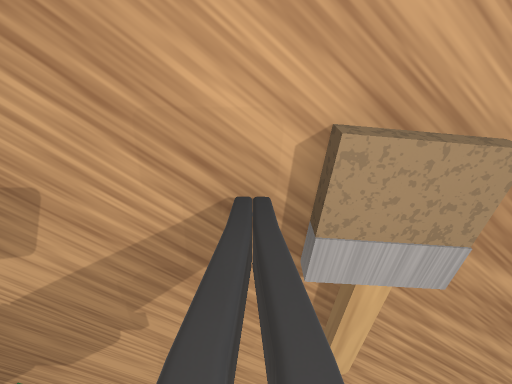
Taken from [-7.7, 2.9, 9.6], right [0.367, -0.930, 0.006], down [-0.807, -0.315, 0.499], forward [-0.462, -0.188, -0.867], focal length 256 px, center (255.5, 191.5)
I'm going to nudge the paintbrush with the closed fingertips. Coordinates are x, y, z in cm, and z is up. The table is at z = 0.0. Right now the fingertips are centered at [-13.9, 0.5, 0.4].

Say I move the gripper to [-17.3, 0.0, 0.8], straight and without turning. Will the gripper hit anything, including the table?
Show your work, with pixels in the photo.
Path of the gripper's tip: [252, 218] to [238, 278]
Height above the table: 0.4 cm to 0.8 cm
Nothing is in the way.
Answer: No.
